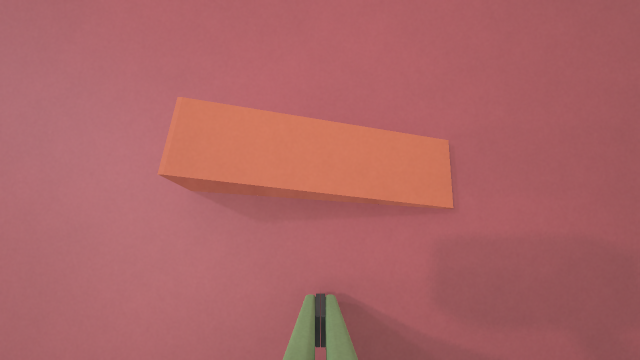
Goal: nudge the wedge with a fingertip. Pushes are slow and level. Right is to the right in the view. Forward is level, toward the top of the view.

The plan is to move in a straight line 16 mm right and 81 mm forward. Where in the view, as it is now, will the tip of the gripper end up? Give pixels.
(353, 122)

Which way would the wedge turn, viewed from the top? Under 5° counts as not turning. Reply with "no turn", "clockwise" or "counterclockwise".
counterclockwise
